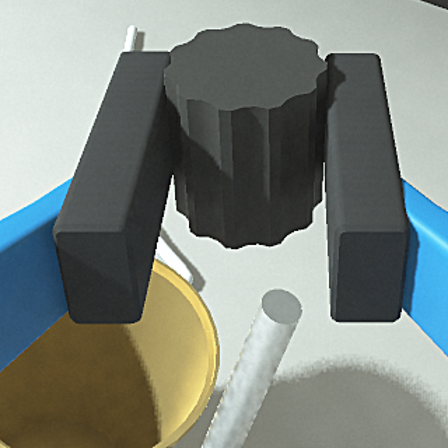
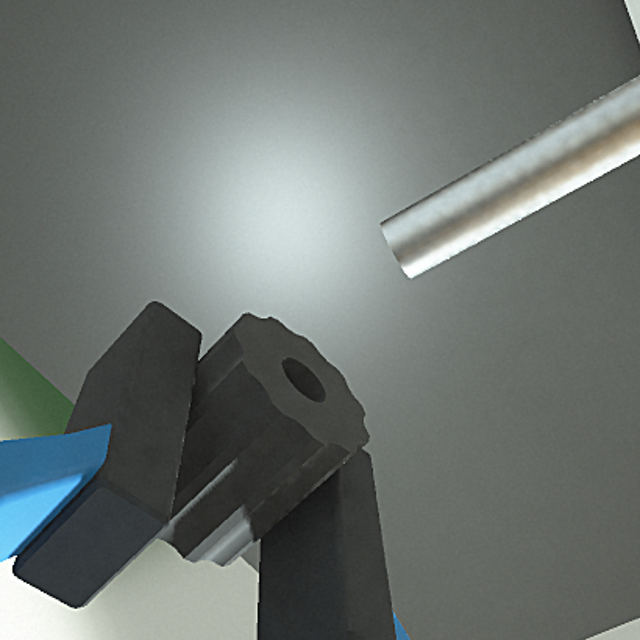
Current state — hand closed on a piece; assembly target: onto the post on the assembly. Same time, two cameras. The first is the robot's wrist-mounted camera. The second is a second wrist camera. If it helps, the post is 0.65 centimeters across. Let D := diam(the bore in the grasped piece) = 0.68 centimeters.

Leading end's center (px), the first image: (249, 195)
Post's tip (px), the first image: (281, 306)
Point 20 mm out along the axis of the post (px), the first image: (322, 211)
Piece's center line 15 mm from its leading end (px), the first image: (247, 110)
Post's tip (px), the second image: (396, 250)
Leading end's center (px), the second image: (304, 379)
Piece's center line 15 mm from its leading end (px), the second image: (222, 458)
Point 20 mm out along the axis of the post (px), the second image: (233, 340)
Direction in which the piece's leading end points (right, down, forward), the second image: [0.67, -0.65, -0.36]
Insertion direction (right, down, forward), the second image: [0.85, -0.46, -0.25]
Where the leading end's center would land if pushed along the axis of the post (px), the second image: (436, 309)
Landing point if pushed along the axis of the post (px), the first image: (219, 277)

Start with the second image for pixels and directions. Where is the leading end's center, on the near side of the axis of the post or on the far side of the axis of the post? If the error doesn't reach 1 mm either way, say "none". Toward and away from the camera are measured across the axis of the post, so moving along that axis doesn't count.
Far side

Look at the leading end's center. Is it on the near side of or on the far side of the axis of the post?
Far side

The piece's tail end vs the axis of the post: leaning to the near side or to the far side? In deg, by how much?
7° to the far side

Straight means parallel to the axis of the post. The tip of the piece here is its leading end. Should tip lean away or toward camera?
away

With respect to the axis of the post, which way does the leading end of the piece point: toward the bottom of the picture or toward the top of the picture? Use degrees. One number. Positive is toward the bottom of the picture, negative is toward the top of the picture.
-15

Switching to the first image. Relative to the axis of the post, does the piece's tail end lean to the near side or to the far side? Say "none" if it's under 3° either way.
Near side
